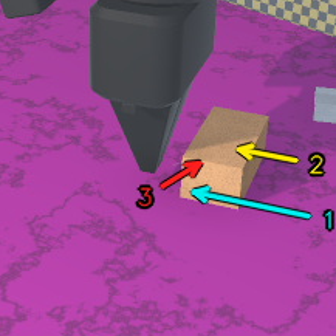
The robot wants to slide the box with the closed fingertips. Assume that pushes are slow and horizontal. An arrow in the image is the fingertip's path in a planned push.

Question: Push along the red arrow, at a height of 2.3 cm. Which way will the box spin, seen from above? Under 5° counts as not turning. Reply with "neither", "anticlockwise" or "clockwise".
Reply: neither
